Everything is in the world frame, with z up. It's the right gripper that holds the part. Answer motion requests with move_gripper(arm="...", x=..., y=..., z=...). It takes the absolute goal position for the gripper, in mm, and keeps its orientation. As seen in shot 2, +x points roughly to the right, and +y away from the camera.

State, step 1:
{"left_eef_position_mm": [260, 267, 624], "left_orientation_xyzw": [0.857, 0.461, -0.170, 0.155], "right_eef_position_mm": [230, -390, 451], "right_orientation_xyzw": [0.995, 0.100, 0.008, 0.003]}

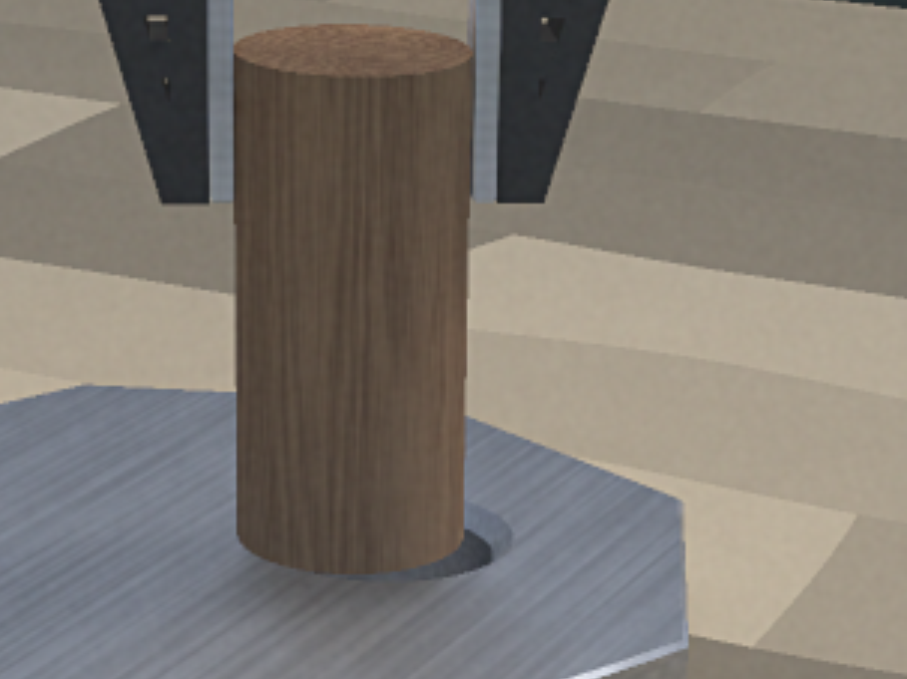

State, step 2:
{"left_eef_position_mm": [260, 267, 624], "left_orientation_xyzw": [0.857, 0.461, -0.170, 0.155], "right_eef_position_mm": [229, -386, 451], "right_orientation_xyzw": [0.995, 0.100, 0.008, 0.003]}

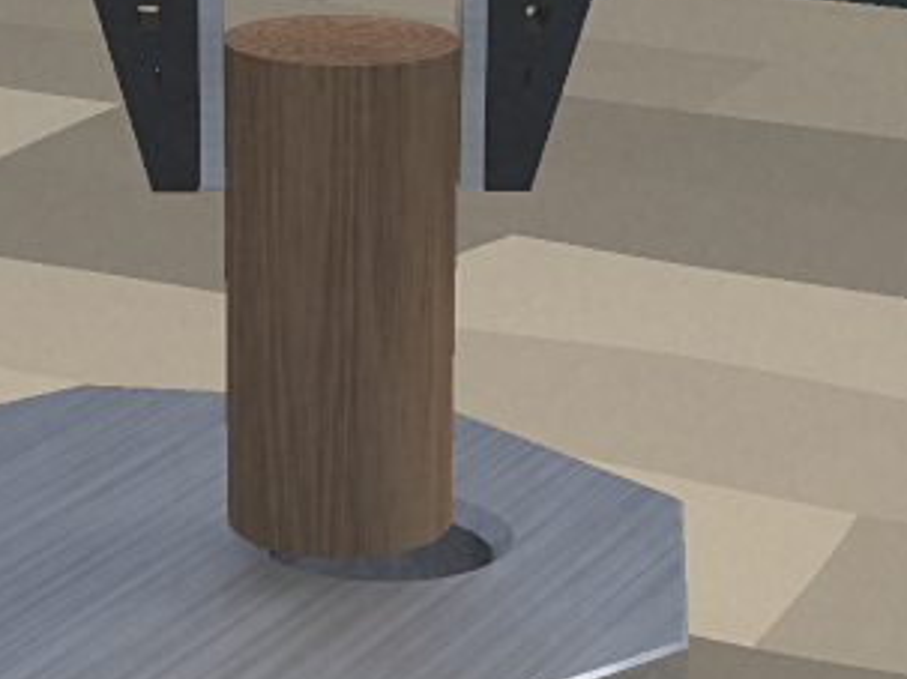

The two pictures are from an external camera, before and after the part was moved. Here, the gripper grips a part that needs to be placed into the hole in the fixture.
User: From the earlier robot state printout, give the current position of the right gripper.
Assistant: [229, -386, 451]
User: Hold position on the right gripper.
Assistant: move_gripper(arm="right", x=229, y=-386, z=451)
